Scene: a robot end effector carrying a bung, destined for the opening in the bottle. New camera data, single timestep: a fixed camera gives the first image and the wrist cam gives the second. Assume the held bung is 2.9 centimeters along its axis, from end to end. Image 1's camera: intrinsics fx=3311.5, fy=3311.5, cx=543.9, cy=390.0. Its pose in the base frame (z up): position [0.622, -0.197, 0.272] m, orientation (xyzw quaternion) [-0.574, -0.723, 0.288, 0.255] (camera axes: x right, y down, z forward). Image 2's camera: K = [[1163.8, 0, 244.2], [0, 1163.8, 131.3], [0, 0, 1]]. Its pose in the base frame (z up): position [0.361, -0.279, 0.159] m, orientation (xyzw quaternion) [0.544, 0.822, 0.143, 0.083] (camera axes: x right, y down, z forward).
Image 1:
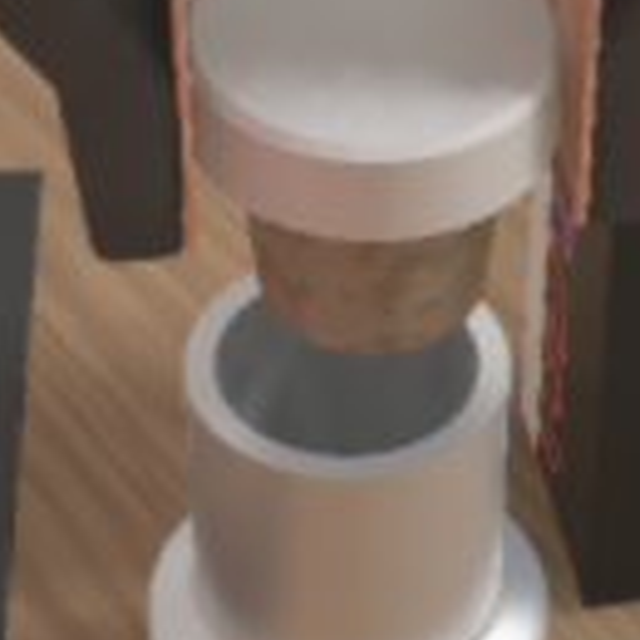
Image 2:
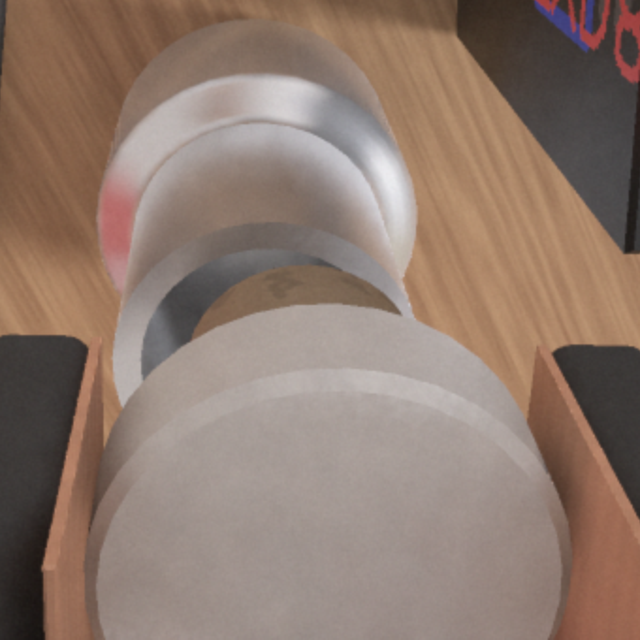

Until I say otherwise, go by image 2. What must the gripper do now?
Shift the bung 3.2 mm left and 3.3 mm away from the camera. Then slide it straight in.
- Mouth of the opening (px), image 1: (347, 361)
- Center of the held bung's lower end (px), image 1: (371, 274)
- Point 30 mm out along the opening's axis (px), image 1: (345, 109)
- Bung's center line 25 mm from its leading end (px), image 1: (372, 59)
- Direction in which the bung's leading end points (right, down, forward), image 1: [-0.04, 0.71, 0.70]
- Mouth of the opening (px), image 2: (266, 363)
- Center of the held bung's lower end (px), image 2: (301, 369)
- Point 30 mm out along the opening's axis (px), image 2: (282, 577)
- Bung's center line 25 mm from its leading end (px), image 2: (324, 556)
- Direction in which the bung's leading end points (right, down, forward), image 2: [-0.02, -0.33, 0.95]
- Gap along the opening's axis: 7.2 mm
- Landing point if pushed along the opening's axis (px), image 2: (296, 330)
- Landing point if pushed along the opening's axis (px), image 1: (371, 331)
